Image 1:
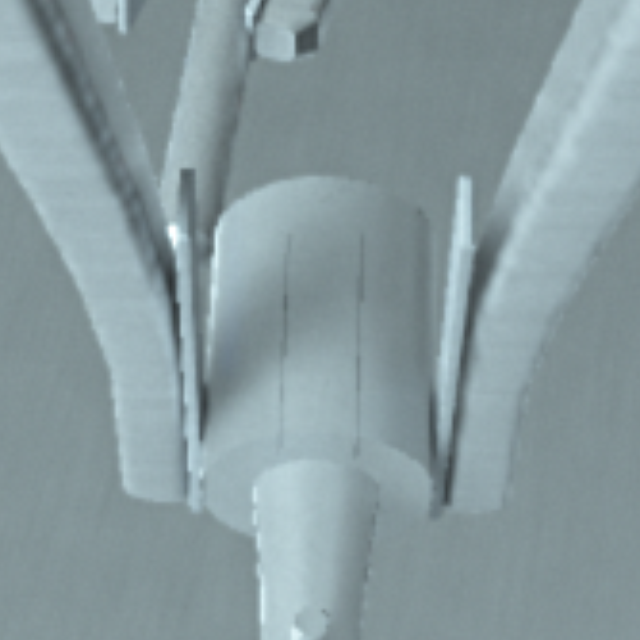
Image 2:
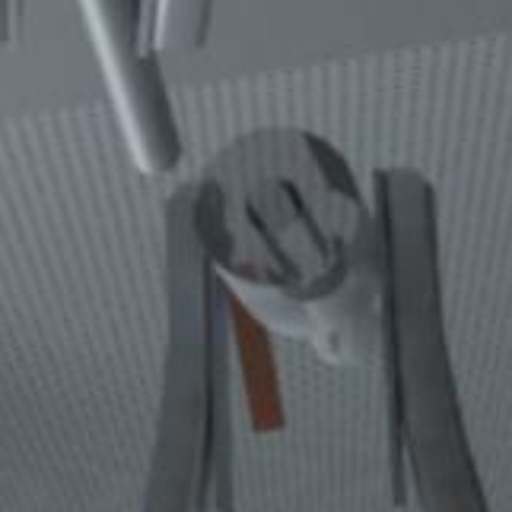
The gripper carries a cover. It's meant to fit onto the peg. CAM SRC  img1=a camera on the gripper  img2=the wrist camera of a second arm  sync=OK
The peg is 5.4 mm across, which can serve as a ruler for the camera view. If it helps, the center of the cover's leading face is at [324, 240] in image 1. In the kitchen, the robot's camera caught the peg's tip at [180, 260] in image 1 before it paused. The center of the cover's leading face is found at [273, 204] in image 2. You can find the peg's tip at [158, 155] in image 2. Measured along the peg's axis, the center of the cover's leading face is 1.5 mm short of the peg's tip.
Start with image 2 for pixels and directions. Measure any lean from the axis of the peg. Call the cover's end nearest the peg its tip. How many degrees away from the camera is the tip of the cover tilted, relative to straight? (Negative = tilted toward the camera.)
-7°
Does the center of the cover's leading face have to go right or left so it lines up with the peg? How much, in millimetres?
10 mm left
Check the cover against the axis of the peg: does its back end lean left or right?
right
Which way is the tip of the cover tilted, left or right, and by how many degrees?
Left, 6 degrees
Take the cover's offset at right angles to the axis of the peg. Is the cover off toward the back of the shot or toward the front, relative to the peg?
Toward the front
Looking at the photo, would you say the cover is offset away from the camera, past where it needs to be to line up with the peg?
No
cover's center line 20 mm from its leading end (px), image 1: [317, 462]
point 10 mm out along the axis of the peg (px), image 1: [162, 353]
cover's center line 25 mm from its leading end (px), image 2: [310, 266]
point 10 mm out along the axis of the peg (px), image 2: [171, 196]
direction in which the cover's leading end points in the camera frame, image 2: [-0.29, -0.40, -0.87]
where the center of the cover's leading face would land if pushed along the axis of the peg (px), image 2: [272, 198]
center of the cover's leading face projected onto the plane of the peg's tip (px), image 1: [326, 226]
